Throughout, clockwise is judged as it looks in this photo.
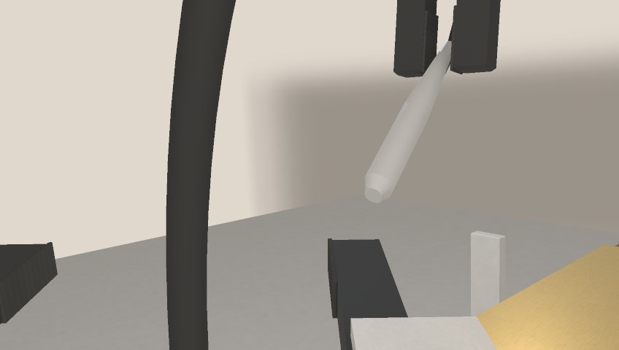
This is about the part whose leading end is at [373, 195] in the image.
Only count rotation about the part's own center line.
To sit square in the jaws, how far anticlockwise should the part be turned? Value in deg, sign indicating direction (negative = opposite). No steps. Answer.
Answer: 29
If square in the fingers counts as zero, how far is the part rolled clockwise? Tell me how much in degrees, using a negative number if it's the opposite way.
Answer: 29
